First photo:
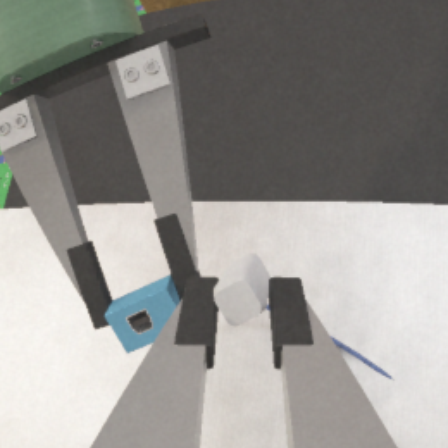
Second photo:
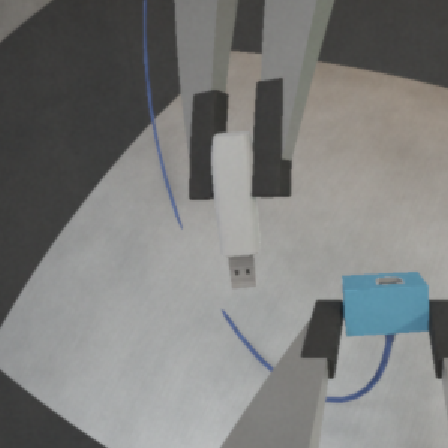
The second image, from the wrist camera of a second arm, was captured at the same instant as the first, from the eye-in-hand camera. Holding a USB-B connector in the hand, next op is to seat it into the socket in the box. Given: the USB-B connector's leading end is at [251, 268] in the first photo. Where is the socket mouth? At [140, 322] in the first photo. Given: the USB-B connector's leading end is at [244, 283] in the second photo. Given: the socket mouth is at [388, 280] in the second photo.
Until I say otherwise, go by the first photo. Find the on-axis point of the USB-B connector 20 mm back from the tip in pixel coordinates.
[247, 280]
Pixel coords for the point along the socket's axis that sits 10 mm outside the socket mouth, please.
[135, 334]
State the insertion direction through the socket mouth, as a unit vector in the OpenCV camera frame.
[-0.02, -0.38, 0.93]
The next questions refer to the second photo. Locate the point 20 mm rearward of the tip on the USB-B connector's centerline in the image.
[238, 225]
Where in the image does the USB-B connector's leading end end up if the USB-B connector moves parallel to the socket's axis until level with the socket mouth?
[245, 291]
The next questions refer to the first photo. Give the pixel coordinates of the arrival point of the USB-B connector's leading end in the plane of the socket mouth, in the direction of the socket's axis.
[251, 265]
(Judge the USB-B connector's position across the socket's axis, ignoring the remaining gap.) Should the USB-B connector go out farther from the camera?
Yes
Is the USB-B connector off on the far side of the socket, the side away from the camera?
No
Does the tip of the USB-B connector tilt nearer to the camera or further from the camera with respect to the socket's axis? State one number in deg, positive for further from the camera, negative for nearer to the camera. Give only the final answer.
7
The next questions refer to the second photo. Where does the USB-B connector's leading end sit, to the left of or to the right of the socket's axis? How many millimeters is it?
Left, 47.8 mm
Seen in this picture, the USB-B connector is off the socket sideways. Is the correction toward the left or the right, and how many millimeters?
Toward the right, 47.8 mm
